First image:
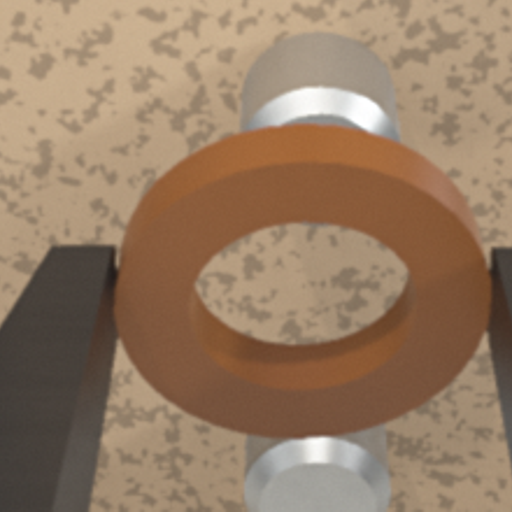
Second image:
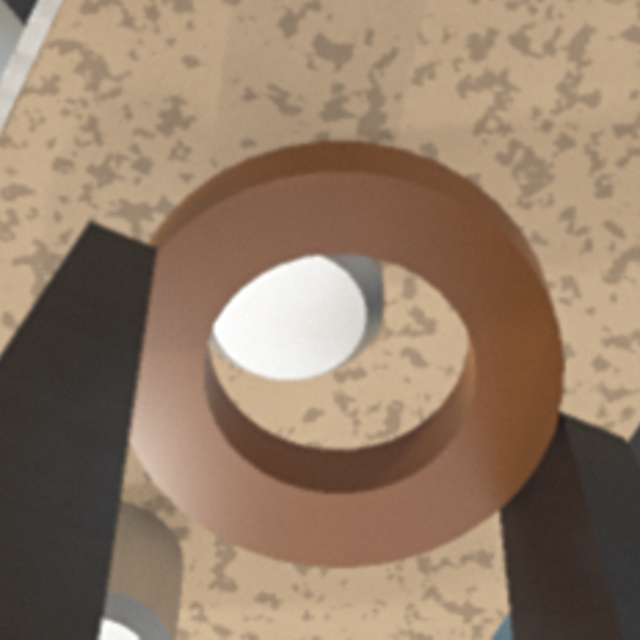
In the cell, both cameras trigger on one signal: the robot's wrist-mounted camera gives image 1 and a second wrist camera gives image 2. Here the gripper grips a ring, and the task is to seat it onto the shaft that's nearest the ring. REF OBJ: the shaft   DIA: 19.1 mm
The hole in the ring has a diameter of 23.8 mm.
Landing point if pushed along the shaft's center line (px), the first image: (300, 214)

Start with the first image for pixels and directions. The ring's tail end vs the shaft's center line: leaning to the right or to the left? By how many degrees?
Right, 2°

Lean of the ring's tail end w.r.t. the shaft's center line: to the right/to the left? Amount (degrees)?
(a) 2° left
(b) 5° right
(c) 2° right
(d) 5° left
c
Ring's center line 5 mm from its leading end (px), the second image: (339, 370)
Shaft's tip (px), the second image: (289, 315)
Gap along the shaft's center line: 8.5 mm
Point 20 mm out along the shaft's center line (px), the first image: (324, 297)

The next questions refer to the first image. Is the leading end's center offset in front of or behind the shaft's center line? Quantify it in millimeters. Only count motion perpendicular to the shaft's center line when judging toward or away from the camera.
Behind, 6.1 mm

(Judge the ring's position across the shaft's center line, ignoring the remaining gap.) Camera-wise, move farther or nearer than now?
Nearer
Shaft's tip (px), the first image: (320, 169)
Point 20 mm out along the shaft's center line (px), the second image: (284, 471)
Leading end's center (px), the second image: (338, 336)
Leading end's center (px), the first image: (301, 265)
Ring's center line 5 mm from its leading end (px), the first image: (303, 302)

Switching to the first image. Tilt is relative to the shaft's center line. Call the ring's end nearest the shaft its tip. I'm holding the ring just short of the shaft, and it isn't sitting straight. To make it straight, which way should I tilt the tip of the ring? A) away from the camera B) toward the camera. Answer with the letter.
A
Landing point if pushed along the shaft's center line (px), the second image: (337, 277)

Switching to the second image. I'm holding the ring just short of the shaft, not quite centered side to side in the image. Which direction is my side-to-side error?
Rightward.

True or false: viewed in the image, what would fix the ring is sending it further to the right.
False
